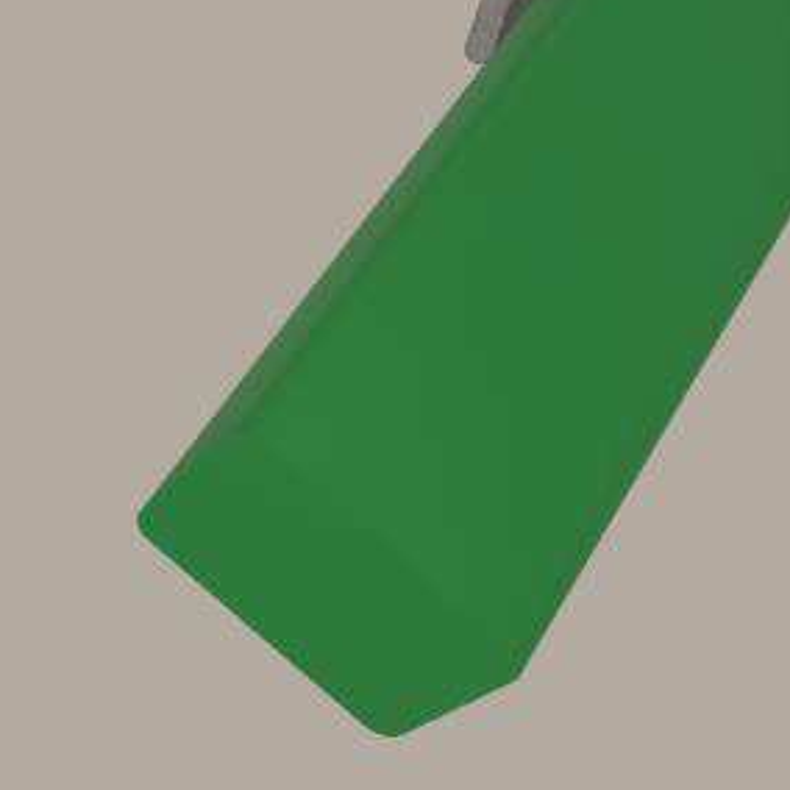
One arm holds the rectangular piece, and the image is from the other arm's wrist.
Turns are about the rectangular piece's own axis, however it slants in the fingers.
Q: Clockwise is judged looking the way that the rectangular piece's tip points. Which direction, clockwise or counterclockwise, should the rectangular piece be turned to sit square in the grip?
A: clockwise
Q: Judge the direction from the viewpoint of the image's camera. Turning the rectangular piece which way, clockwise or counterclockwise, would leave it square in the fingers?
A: counterclockwise
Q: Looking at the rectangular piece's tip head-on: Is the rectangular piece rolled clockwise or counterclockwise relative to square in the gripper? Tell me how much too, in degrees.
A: 24 degrees clockwise
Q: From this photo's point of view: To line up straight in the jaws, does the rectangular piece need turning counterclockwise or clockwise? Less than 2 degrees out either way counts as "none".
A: counterclockwise
